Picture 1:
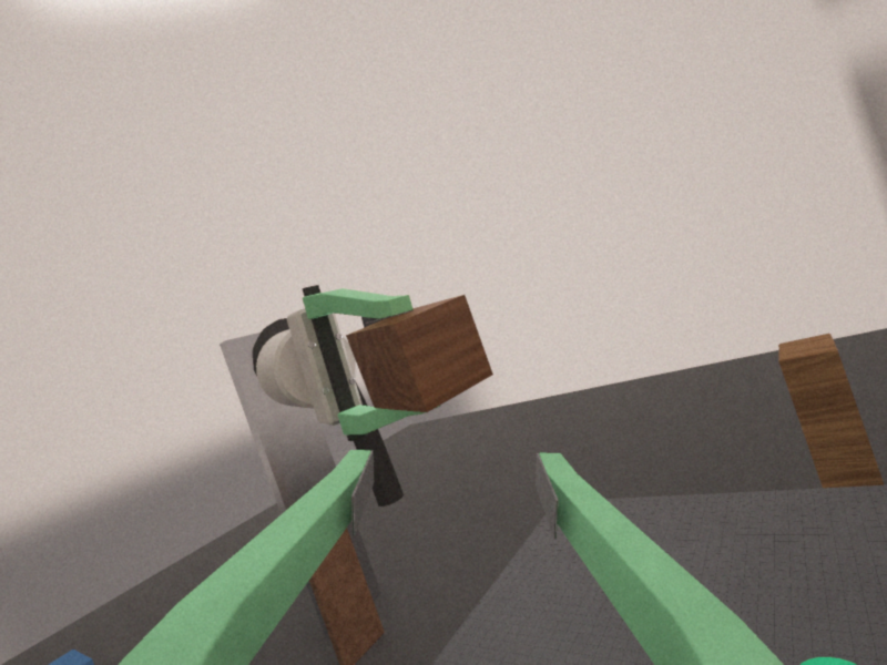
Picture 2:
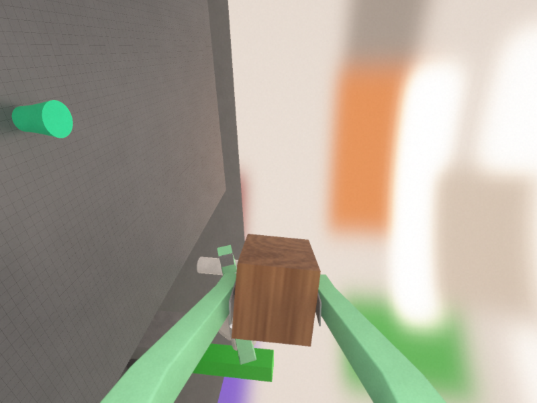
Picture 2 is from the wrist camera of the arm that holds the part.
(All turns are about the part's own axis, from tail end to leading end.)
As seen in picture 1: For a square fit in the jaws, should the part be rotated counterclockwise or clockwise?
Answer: clockwise

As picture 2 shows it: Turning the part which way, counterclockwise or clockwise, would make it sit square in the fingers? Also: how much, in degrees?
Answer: 5° counterclockwise

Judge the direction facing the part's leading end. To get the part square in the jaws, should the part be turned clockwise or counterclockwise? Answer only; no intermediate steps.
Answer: clockwise

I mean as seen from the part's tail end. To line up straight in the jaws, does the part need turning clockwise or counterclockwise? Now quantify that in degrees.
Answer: 5° counterclockwise
